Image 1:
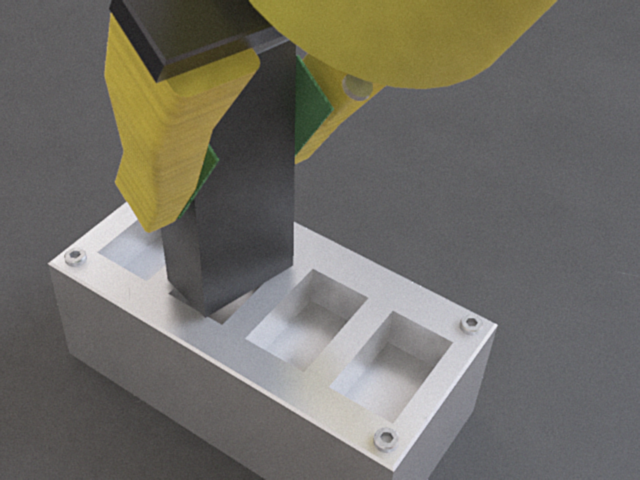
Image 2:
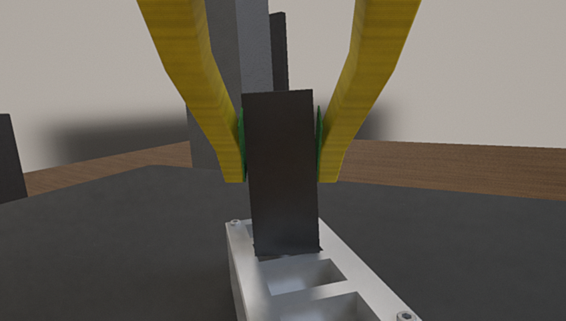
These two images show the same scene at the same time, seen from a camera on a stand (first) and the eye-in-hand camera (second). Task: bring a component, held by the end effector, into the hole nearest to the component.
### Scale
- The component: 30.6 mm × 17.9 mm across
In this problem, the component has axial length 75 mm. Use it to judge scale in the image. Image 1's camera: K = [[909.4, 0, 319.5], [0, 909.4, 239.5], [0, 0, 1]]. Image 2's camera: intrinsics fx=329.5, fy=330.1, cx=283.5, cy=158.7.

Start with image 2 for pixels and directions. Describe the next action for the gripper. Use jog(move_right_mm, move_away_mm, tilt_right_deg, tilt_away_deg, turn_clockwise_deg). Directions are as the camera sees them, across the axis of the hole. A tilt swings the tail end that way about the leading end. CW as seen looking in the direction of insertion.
jog(-0.2, 0.0, 1, -1, -15)
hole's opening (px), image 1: (230, 274)
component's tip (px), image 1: (231, 273)
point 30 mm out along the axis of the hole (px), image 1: (227, 195)
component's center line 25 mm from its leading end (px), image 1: (227, 207)
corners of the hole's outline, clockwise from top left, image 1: (168, 293), (238, 229), (290, 256), (222, 325)
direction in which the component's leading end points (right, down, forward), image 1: [-0.03, 0.71, 0.70]
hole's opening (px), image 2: (286, 247)
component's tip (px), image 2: (287, 246)
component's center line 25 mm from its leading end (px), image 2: (284, 197)
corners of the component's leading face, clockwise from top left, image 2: (257, 240), (316, 236), (320, 253), (254, 256)
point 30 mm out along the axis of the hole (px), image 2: (283, 188)
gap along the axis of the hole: 0.4 mm
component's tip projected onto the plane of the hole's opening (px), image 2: (287, 247)
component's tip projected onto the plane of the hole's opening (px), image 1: (231, 274)
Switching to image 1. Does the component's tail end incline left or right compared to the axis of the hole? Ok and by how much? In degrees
1 degree left
